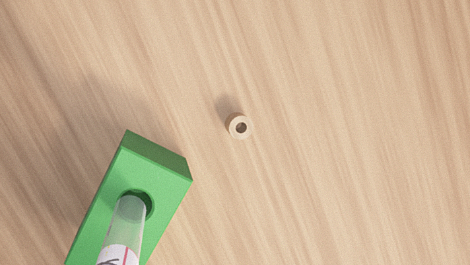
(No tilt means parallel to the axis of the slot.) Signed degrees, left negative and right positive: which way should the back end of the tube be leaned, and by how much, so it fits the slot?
+2°

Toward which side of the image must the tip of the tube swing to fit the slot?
Left

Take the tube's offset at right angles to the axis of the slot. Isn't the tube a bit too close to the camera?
No

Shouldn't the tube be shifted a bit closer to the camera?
Yes

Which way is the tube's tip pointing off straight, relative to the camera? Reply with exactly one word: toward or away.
toward

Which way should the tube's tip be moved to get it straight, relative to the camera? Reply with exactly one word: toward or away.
away

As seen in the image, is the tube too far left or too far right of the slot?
Too far left
